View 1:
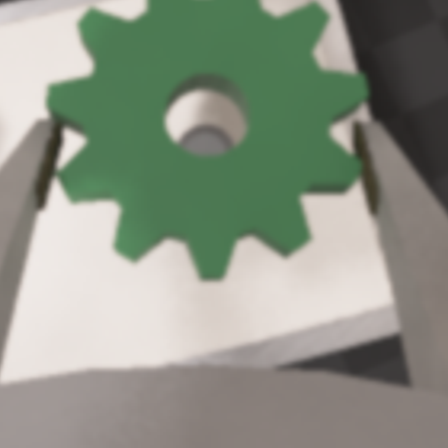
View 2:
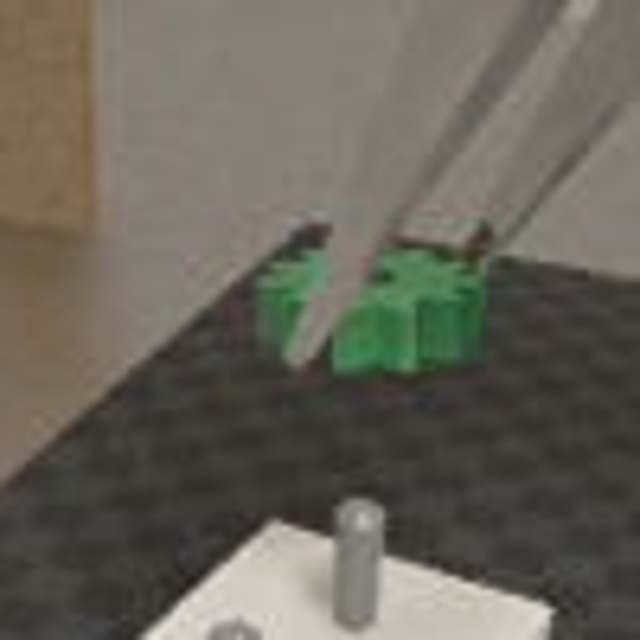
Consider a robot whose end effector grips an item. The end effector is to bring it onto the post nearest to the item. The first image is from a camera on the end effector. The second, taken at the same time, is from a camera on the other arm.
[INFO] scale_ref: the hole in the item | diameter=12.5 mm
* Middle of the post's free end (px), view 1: [205, 152]
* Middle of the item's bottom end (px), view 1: [204, 129]
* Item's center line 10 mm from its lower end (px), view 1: [207, 117]
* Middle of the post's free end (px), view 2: [360, 507]
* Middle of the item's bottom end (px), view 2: [370, 332]
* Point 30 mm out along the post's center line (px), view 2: [367, 392]
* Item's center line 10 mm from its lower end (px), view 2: [370, 289]
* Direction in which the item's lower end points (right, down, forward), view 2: [-0.02, 0.89, 0.45]
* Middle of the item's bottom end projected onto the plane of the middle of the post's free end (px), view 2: [359, 508]
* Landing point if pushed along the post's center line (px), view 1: [203, 152]
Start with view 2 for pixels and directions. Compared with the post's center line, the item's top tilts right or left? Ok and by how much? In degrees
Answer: Left, 2°
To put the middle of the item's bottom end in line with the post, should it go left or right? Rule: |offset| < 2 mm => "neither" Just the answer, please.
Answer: neither
